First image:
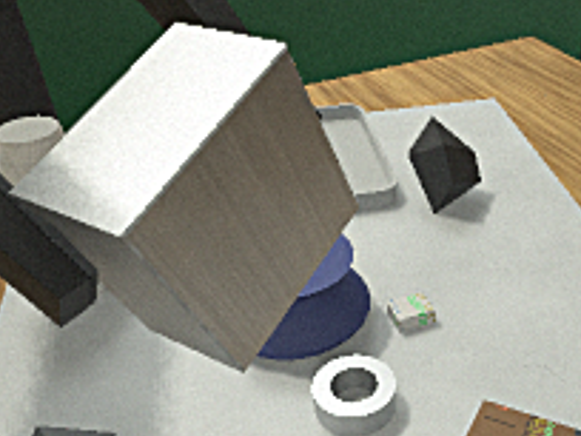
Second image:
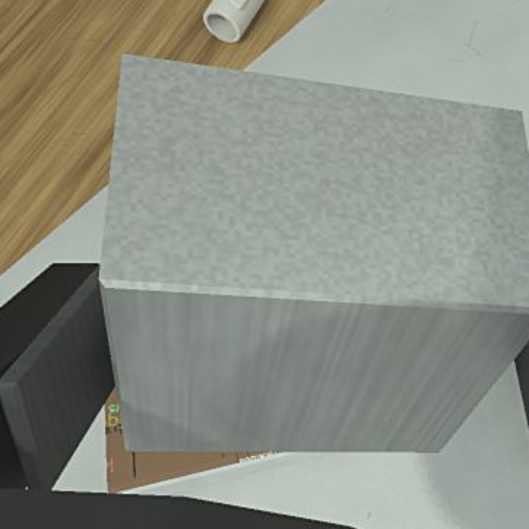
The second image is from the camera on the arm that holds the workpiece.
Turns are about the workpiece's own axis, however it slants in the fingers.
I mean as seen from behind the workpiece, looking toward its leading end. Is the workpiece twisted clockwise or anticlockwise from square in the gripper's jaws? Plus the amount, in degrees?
clockwise, 15°
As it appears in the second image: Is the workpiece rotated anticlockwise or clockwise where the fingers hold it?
clockwise
